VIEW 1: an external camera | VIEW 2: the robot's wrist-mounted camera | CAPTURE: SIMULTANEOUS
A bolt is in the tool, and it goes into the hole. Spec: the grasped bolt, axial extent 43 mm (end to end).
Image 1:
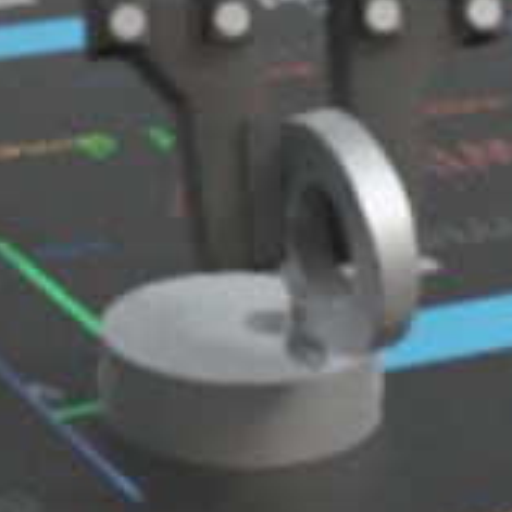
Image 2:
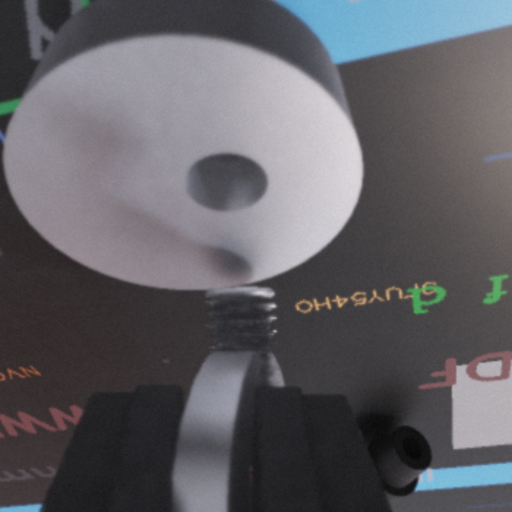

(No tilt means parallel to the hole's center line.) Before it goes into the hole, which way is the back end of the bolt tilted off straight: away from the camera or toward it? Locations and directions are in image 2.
The back end is tilted 28° away from the camera.
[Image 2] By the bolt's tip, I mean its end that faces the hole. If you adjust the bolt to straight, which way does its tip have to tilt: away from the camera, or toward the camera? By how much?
Away from the camera, 28 degrees
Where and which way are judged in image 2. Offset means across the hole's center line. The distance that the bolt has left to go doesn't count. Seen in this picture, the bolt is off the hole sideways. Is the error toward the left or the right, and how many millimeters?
Toward the right, 2 mm
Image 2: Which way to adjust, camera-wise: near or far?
Near.
